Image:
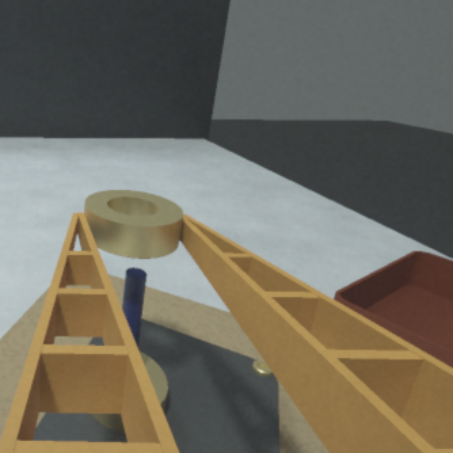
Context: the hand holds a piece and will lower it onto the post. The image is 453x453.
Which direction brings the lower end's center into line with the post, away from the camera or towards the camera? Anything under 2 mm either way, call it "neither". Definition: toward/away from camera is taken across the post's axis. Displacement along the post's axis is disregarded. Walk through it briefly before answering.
Lower end at [129, 235], post at [136, 273]
Gap along the axis ≈ 13.1 mm
Pushed straight on, it lands at [125, 273]
Its miss has a component of 2.4 px towards the camera
Scale that way ≈ 1.69 px/mm
Offset = 2.4 / 1.69 = 1.4 mm
Answer: neither
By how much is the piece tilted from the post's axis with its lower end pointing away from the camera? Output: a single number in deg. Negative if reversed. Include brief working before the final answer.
If it were straight, the piece would be seen about 64° from end-on
It's seen about 65° from end-on
Its top leans 65 - 64 = 1° away from the camera, so its lower end points towards the camera
Answer: -1
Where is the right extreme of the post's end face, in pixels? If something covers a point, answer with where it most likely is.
[147, 274]
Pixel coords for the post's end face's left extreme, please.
[125, 271]
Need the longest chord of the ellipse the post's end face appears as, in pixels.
22 px
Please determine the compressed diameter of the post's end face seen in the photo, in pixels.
11 px
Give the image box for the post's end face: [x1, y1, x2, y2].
[125, 267, 146, 278]
